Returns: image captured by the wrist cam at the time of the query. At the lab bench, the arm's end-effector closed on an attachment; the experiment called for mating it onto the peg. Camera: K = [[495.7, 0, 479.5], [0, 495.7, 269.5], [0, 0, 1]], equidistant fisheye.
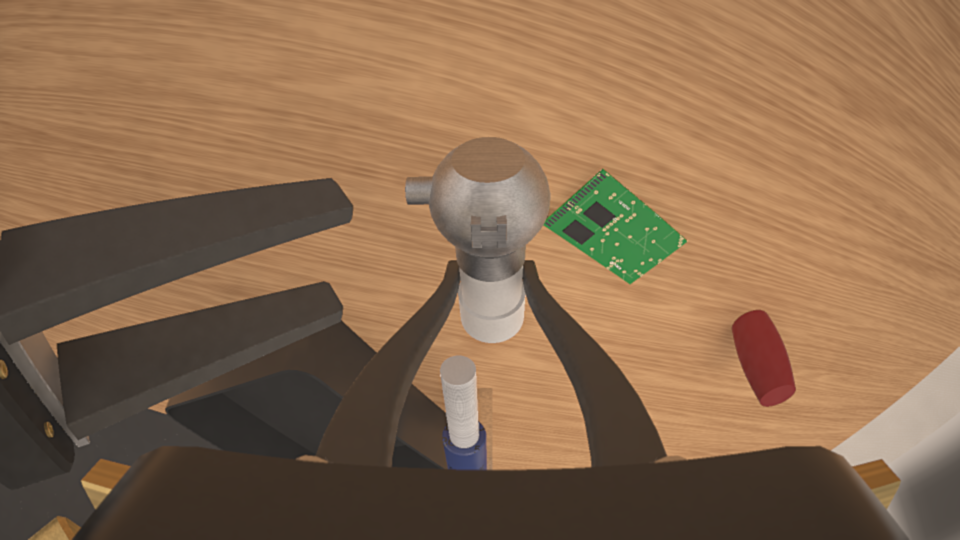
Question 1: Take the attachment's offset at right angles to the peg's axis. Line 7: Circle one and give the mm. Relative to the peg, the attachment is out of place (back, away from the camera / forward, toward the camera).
Back, away from the camera, 7.3 mm

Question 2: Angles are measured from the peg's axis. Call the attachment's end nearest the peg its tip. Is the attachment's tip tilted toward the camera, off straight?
No.

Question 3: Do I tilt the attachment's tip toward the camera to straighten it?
Yes.

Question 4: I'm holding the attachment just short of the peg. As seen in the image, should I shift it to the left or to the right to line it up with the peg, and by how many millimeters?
To the left, 12.9 mm

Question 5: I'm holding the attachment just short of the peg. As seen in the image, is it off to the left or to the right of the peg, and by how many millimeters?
To the right, 12.9 mm

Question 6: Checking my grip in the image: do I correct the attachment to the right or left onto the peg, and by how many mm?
Left, 12.9 mm
